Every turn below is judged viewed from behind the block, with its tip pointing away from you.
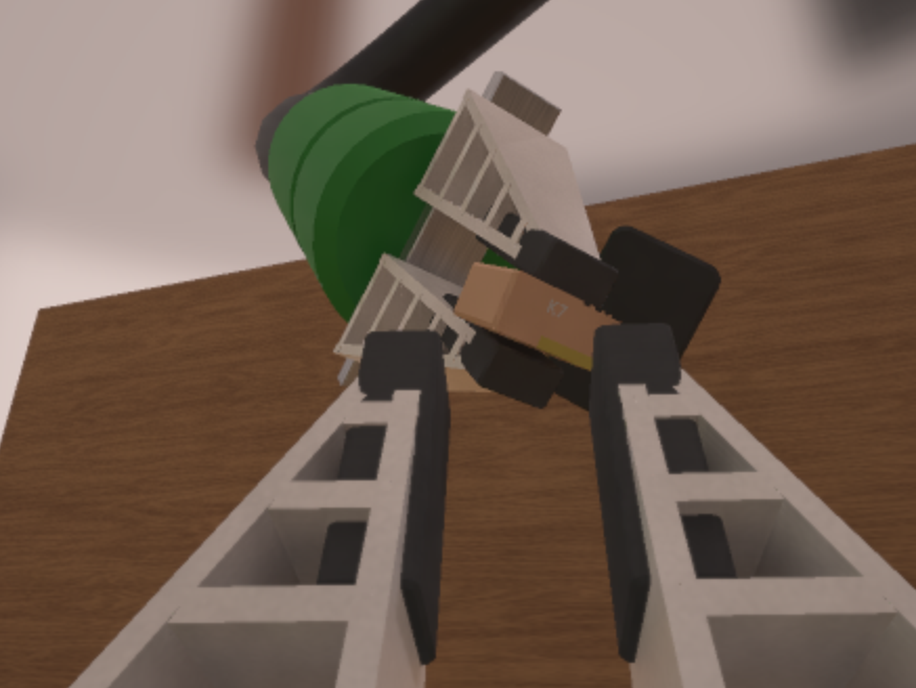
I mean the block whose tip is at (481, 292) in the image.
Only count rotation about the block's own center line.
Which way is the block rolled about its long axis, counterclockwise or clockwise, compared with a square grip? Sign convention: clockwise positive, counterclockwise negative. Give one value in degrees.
12.4
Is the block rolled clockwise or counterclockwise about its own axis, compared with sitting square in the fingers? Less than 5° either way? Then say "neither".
clockwise
